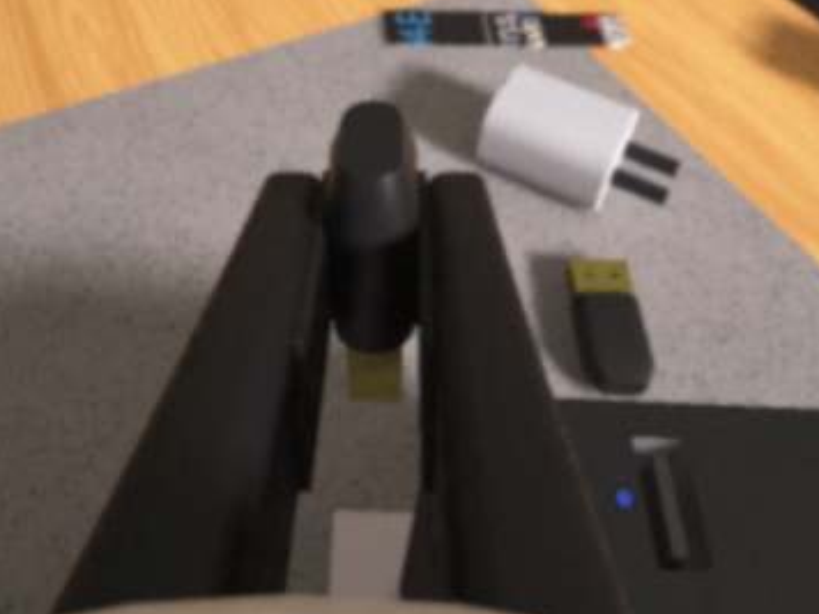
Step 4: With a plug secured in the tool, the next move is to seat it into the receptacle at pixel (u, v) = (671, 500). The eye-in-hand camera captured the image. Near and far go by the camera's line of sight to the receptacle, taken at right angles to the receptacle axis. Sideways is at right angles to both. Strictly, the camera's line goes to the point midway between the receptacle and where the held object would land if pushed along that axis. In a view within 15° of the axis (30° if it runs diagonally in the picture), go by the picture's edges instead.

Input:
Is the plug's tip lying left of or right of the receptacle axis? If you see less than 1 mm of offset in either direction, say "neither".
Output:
Left
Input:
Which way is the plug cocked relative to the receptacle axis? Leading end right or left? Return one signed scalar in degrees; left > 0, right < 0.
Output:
-6
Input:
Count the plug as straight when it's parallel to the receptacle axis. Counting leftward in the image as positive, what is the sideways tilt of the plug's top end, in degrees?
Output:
6°
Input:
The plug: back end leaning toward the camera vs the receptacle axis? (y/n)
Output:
No
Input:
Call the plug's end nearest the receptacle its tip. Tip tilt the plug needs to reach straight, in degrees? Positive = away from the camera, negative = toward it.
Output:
+2°
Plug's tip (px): (377,347)
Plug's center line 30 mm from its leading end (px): (372,180)
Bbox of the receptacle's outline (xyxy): [632, 437, 715, 571]
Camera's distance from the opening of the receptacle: 12.9 cm
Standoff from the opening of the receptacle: 12.1 mm
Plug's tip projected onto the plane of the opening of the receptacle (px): (372,393)
